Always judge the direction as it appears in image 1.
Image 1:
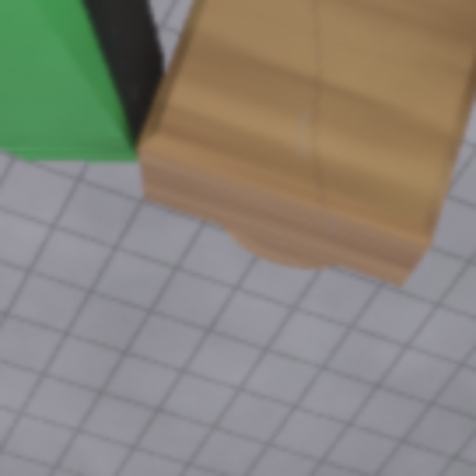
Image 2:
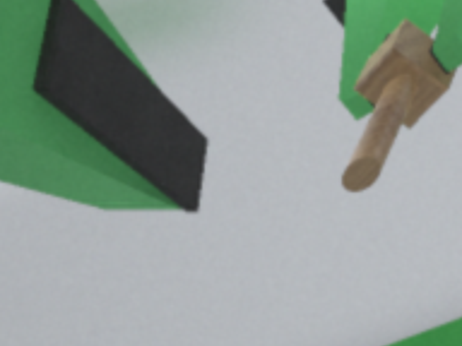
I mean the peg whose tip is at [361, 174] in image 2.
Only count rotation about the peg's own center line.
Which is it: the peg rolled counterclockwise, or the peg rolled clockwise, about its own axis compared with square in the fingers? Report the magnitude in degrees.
17.8° clockwise
